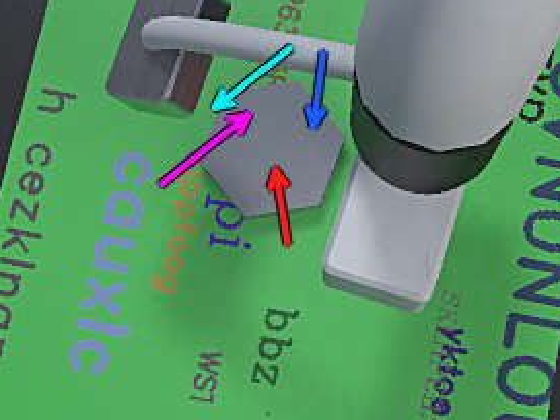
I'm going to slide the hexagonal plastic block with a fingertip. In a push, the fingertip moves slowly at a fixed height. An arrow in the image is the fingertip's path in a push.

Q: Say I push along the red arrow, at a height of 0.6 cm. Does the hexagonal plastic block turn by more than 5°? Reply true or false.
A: false
